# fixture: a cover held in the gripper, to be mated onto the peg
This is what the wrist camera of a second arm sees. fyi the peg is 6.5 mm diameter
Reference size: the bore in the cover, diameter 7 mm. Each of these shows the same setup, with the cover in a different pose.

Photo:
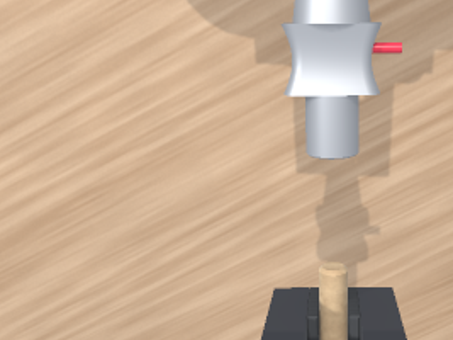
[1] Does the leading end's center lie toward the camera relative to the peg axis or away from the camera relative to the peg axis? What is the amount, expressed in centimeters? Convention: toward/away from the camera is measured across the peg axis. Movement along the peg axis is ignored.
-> 0.00 cm
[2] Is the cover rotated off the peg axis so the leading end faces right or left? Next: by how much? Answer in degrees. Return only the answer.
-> 0 degrees
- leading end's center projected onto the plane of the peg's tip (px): (333, 266)
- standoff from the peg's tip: 2.53 cm

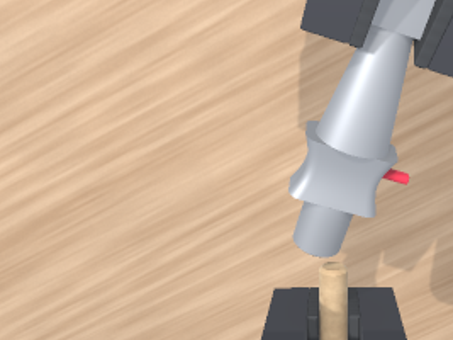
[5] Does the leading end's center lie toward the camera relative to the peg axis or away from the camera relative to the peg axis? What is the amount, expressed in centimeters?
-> 0.00 cm
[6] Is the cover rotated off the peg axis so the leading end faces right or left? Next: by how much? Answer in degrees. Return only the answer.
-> 17 degrees left
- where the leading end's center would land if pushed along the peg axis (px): (316, 266)
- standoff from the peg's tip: 0.55 cm

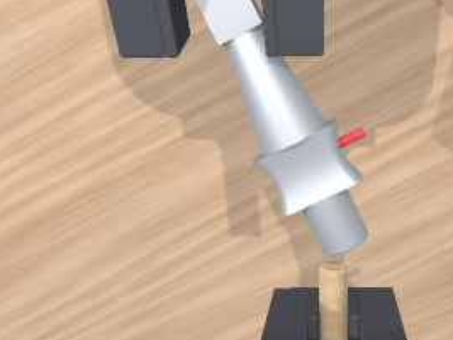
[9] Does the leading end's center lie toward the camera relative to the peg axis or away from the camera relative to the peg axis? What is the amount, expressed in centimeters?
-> 0.06 cm toward
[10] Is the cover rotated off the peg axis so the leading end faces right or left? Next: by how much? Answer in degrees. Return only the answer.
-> 25 degrees right
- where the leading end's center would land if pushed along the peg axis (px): (346, 267)
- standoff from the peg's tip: 0.55 cm

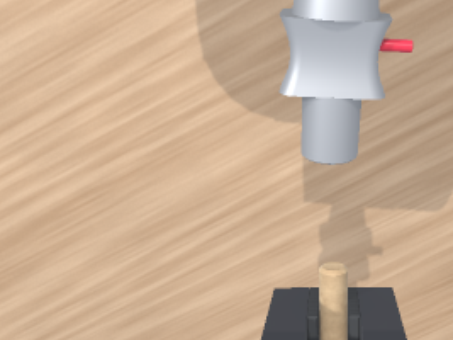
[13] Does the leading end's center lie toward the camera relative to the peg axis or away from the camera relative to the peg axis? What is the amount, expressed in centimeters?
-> 0.83 cm toward
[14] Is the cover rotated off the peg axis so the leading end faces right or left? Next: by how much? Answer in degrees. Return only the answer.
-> 3 degrees left
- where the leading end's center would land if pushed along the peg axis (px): (330, 283)
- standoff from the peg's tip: 2.71 cm

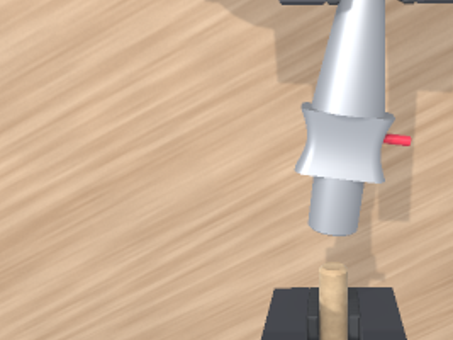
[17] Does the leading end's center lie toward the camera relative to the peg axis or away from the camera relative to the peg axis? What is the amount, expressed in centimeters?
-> 0.01 cm toward
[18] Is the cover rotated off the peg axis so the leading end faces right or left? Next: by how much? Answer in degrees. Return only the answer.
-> 7 degrees left
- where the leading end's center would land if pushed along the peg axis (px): (332, 266)
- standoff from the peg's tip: 0.92 cm

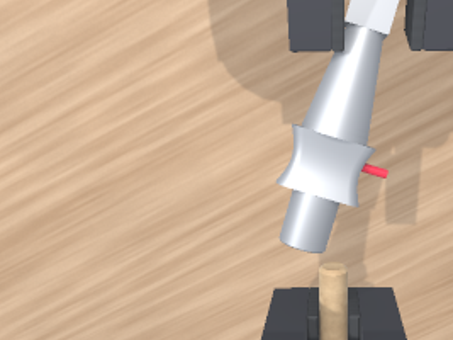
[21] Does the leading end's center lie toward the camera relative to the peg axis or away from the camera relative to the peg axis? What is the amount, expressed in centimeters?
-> 0.25 cm away
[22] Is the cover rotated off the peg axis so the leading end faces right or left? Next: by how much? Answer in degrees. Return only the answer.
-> 17 degrees left
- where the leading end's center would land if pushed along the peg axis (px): (302, 261)
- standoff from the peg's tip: 0.40 cm

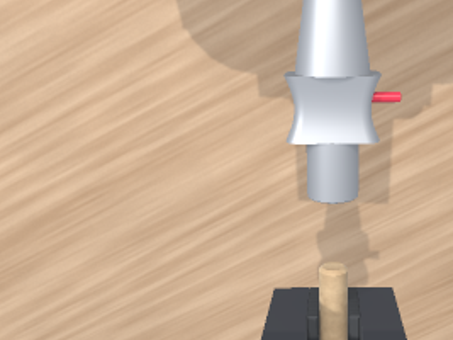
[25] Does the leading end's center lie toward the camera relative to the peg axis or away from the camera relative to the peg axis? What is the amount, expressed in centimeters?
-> 0.00 cm
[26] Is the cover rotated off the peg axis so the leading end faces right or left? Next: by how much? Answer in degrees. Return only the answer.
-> 0 degrees
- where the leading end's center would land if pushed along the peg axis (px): (333, 266)
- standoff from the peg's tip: 1.62 cm

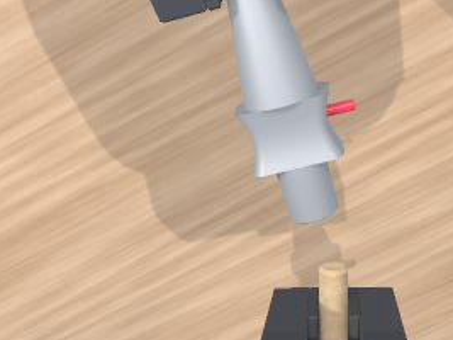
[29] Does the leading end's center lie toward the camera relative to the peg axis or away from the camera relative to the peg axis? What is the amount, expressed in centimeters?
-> 0.04 cm toward
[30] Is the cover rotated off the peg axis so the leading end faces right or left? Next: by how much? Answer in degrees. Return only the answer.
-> 13 degrees right
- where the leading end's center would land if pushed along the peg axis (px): (315, 267)
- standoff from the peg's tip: 1.30 cm
